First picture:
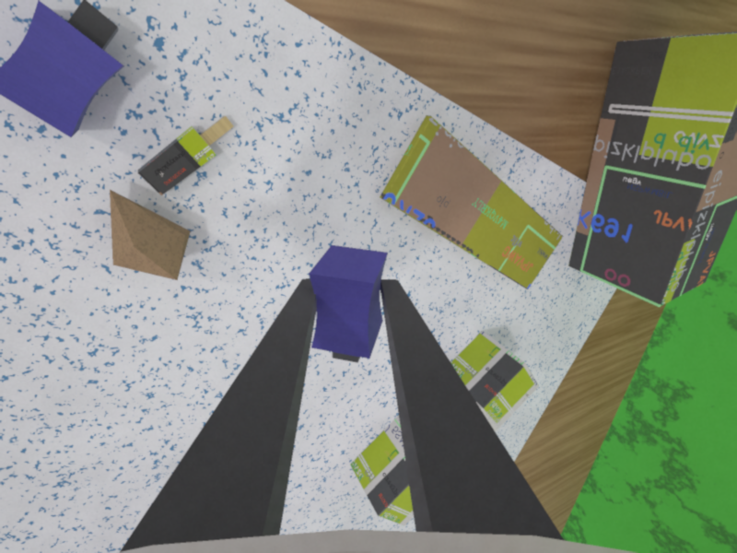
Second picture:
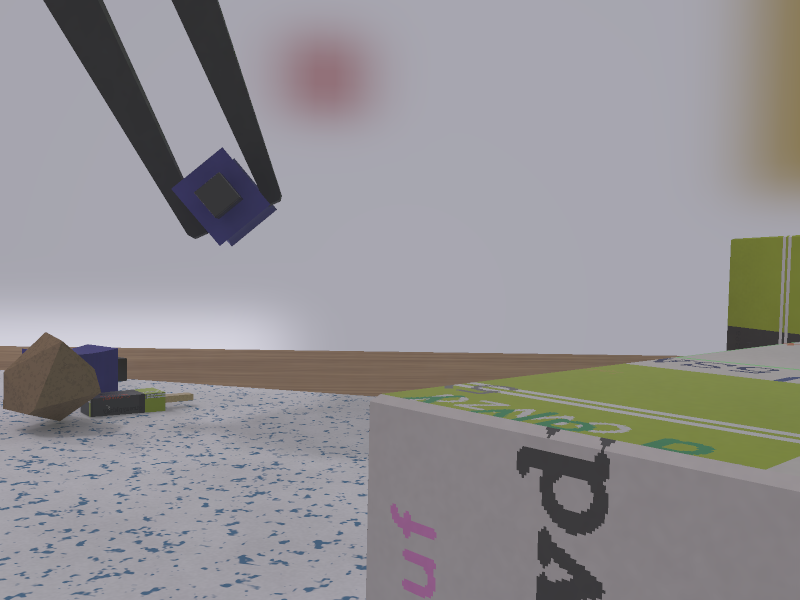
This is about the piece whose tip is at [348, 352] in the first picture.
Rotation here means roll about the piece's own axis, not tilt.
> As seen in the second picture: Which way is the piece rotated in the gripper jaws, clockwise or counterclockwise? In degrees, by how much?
Counterclockwise, 15°
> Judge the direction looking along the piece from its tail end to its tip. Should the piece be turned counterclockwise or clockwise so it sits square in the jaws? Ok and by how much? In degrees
Counterclockwise, 15°
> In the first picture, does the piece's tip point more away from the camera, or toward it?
Away
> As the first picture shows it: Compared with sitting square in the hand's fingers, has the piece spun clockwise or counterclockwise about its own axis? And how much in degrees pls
Clockwise, 15°
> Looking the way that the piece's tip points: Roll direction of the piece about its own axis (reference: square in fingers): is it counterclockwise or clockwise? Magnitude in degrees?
Clockwise, 15°
